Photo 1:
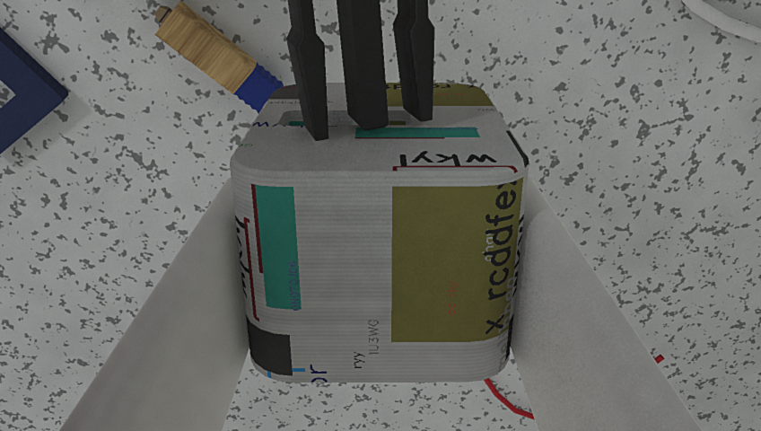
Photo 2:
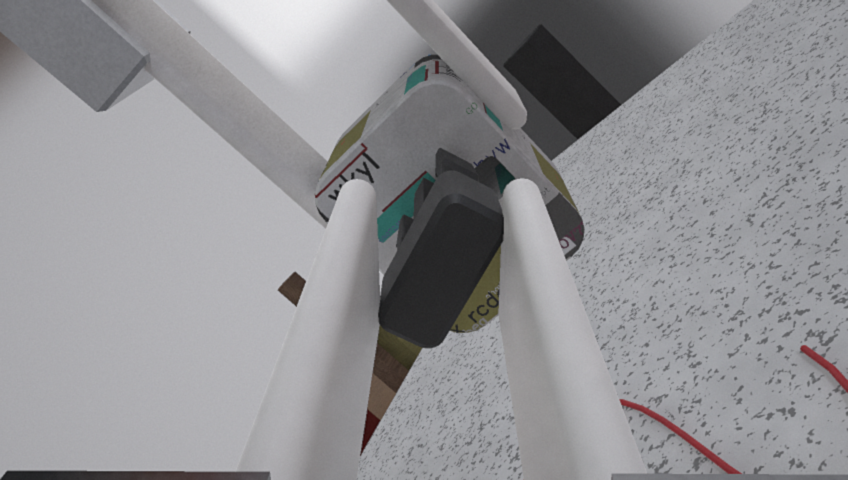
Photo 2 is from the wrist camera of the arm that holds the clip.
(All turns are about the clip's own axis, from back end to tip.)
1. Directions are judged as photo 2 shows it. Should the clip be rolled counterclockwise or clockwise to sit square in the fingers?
counterclockwise
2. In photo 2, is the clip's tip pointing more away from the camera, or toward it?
away
